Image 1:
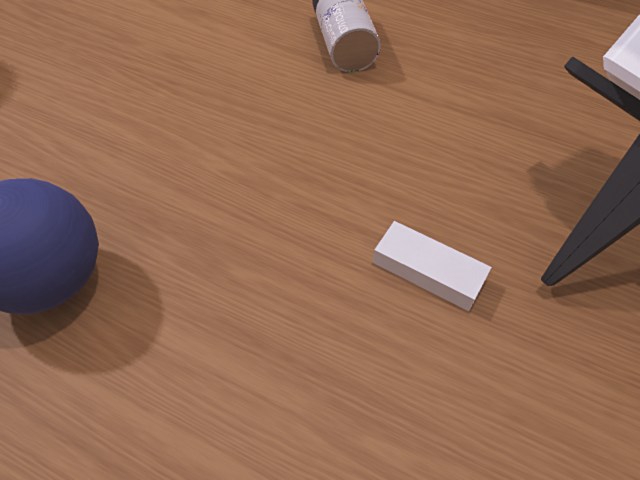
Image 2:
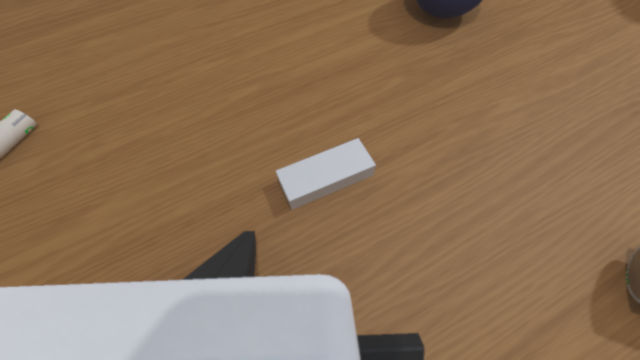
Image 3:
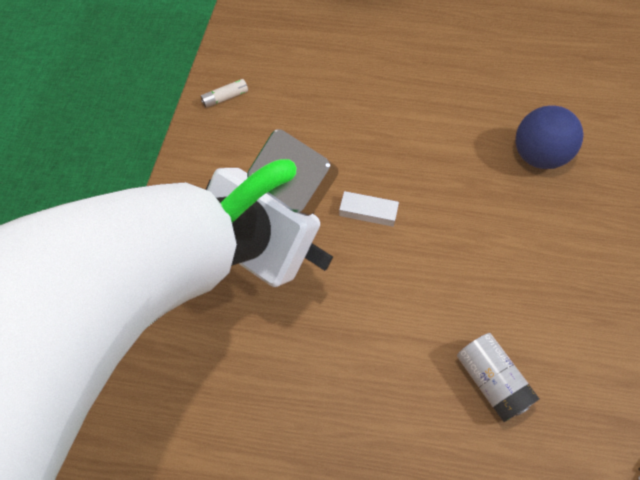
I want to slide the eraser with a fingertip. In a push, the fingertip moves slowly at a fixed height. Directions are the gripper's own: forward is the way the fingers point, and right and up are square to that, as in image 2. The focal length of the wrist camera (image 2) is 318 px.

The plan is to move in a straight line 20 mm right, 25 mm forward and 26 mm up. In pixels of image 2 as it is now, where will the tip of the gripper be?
(289, 175)

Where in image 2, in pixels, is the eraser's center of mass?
(325, 173)

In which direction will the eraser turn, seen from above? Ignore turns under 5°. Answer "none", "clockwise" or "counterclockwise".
clockwise

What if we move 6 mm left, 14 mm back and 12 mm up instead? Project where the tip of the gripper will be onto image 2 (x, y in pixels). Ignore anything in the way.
(229, 226)

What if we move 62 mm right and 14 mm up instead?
(369, 207)

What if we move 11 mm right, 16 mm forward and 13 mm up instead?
(273, 203)

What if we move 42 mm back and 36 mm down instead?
(237, 356)

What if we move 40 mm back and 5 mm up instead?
(228, 267)
